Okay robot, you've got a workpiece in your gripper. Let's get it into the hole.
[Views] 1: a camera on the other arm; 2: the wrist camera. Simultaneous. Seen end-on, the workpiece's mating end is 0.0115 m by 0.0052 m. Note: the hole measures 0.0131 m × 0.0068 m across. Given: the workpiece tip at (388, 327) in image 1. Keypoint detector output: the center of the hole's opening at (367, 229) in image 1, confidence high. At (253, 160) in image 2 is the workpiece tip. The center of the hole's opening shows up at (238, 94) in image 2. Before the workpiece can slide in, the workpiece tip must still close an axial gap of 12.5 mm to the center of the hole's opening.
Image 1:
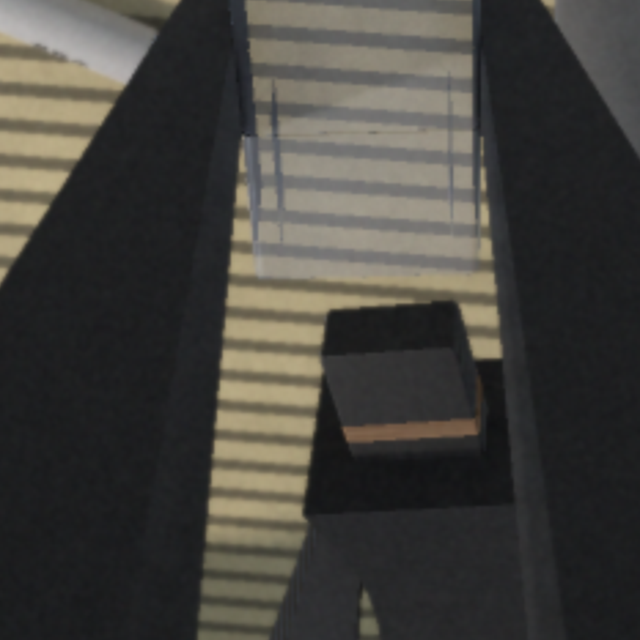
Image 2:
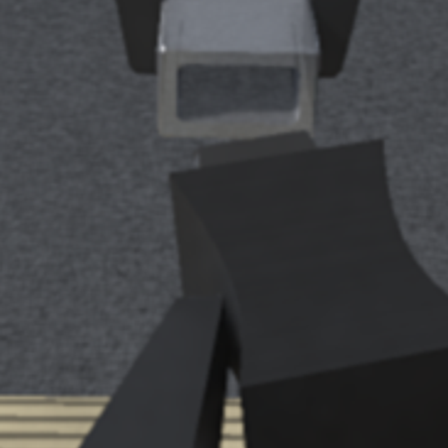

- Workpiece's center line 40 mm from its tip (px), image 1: (476, 613)
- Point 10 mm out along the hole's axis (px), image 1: (371, 320)
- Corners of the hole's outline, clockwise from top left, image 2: (176, 63), (301, 66), (298, 124), (176, 122)
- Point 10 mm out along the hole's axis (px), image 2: (239, 135)
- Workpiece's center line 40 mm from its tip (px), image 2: (360, 404)
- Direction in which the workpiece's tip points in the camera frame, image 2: [-0.25, -0.46, 0.85]
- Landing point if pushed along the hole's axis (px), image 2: (250, 107)
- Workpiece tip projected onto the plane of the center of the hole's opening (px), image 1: (384, 216)

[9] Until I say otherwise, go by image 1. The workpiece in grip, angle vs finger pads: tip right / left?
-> Left

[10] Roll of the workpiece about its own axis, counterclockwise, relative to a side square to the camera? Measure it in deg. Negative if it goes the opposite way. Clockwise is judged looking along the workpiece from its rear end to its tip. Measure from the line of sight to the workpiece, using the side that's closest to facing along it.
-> 18

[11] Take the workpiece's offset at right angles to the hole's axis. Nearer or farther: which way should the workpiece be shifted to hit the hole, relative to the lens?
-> Nearer

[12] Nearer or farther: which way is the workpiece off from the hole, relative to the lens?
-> Farther

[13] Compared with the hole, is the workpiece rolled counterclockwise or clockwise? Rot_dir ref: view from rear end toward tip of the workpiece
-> Counterclockwise

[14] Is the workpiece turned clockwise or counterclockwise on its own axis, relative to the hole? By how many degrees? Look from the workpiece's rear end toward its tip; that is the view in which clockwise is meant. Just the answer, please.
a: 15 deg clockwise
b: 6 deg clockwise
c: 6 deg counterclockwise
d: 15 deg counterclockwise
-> c
